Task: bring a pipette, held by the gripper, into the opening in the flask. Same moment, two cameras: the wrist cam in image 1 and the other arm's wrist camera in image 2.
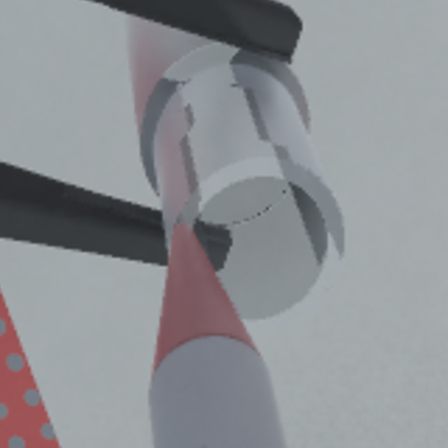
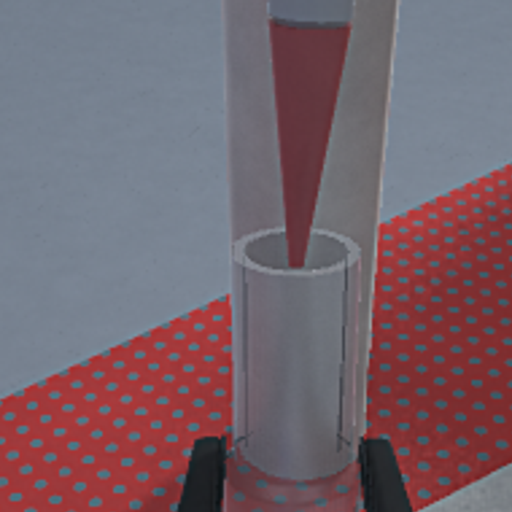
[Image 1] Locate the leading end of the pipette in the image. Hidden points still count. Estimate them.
(182, 233)

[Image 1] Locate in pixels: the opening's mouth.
(256, 250)

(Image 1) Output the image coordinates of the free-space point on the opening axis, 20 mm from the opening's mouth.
(278, 327)

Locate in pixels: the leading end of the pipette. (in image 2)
(295, 265)

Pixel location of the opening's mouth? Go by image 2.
(295, 250)

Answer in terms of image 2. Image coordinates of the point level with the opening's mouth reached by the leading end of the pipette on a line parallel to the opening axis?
(295, 273)

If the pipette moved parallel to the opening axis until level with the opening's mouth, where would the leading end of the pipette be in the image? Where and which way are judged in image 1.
(181, 228)

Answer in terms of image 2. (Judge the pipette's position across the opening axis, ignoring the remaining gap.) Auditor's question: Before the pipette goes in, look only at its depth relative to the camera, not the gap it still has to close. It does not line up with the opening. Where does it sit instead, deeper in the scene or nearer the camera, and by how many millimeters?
Nearer the camera, 8.9 mm

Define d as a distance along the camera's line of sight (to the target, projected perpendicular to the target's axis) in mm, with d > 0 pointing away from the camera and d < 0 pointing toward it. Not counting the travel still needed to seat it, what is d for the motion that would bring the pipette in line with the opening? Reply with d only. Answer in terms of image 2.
8.9

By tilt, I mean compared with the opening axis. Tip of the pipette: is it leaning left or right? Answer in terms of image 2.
Left.

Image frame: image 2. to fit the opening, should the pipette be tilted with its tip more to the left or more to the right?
right

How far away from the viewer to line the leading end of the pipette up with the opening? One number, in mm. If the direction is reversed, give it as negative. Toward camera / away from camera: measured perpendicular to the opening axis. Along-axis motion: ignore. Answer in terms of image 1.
+4.8

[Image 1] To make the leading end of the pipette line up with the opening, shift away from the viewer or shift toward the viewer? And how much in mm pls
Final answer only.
Away, 4.8 mm
